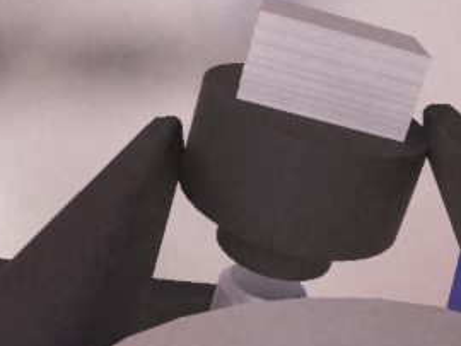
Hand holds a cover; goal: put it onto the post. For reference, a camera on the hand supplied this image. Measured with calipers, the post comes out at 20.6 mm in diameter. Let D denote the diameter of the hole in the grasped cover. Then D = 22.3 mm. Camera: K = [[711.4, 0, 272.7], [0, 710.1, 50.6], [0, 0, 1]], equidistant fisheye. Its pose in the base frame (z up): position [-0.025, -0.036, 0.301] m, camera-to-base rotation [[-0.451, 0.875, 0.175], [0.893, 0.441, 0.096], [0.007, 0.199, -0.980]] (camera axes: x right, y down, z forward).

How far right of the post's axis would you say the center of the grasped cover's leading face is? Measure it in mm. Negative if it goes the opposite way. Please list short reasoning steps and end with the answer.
Leading end at (273, 248), post at (265, 280)
Gap along the axis ≈ 7.4 mm
Pushed straight on, it lands at (265, 275)
Its miss has a component of 1.9 px left
Scale that way ≈ 4.43 px/mm
Offset = 1.9 / 4.43 = 0.4 mm
=> -0.4
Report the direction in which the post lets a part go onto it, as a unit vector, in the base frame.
[0.98, 0.21, -0.03]
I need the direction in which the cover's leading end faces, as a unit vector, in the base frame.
[0.98, 0.20, -0.03]
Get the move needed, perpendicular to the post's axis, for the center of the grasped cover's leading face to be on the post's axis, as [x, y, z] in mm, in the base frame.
[0.0, 0.2, 2.0]
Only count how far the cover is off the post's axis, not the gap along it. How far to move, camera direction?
1.9 mm toward the camera.
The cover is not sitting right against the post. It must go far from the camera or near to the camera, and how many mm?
Near to the camera, by 1.9 mm.
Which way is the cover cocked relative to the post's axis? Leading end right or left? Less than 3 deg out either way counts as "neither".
neither
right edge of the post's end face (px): (301, 290)
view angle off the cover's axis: 62 deg
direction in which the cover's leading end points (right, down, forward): [-0.27, 0.94, 0.22]
